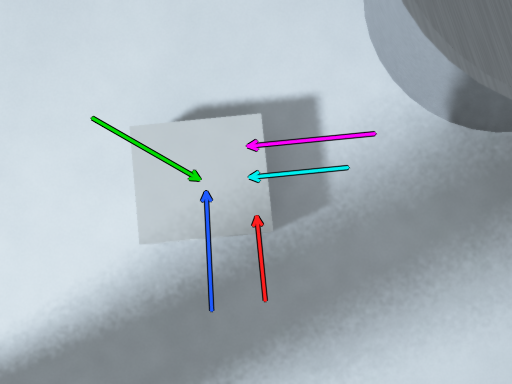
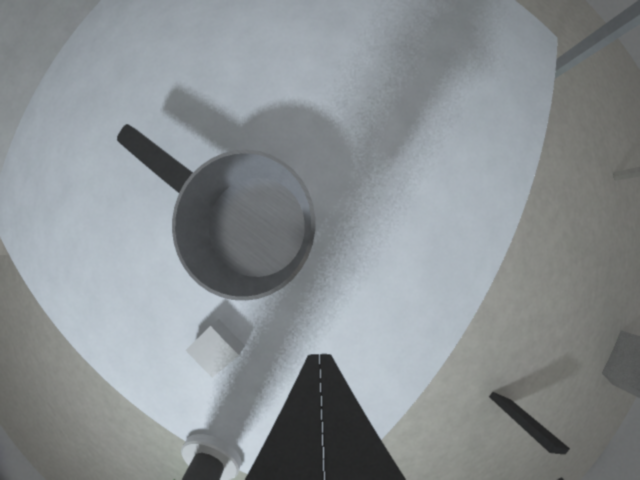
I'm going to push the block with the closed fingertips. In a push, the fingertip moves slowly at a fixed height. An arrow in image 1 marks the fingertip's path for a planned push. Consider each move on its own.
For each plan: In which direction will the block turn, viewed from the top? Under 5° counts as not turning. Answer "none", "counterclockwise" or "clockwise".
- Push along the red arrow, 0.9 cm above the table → counterclockwise
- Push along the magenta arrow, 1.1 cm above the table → counterclockwise
